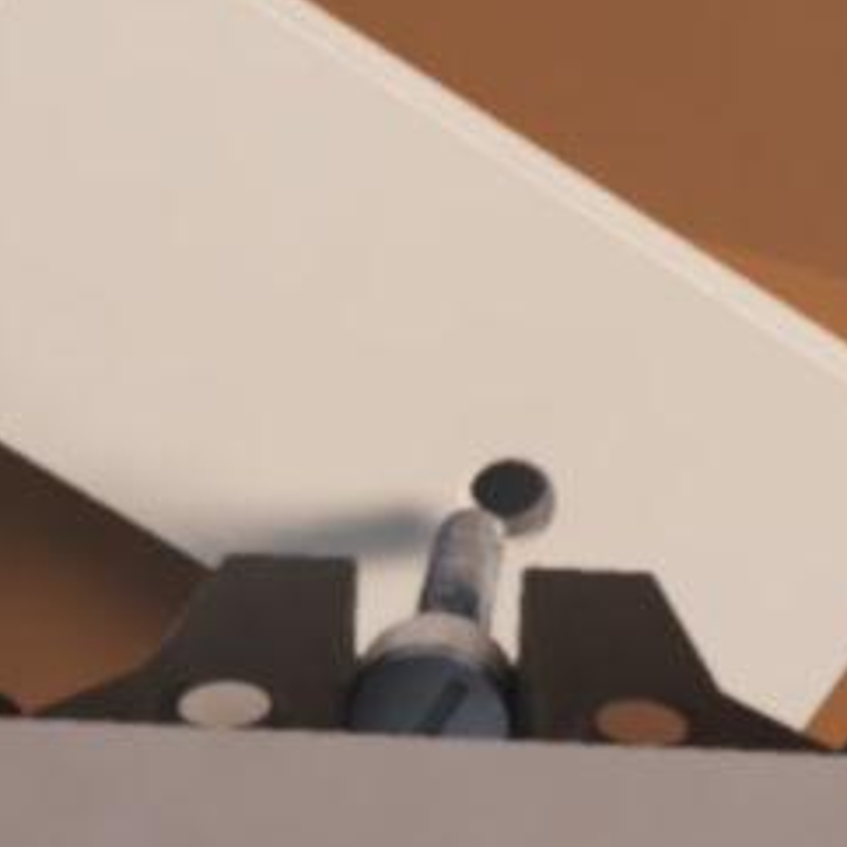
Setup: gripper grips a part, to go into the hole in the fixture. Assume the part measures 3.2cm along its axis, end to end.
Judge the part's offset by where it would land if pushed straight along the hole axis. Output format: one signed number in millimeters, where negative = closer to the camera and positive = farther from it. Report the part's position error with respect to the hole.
1.8

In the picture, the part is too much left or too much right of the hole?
Too much left

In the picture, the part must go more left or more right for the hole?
More right

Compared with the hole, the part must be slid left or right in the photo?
Right

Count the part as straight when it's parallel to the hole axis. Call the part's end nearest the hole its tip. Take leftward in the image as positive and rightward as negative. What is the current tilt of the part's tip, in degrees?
-5°

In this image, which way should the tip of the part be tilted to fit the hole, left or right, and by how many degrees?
Left, 5 degrees

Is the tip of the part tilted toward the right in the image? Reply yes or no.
yes
